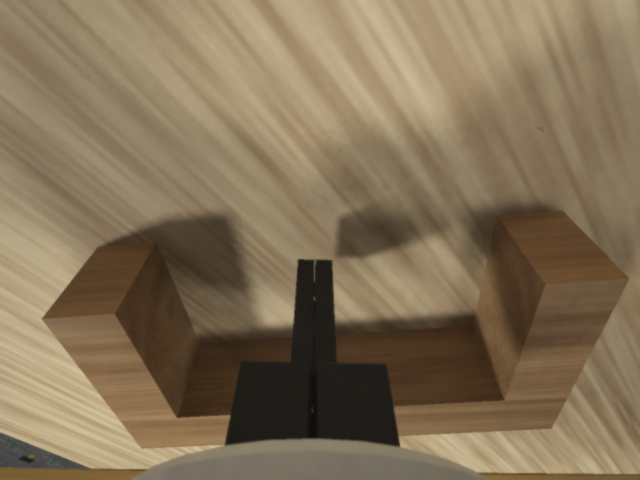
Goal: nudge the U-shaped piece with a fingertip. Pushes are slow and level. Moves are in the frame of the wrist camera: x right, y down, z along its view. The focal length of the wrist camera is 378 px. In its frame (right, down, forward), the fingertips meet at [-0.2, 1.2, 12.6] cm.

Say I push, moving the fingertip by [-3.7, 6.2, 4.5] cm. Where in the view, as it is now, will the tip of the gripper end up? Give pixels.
[233, 404]

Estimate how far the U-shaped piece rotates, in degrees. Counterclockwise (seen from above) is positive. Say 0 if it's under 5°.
17

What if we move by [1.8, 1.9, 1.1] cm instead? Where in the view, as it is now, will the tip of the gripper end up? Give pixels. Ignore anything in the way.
[365, 327]

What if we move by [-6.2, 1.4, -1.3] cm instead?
[105, 327]
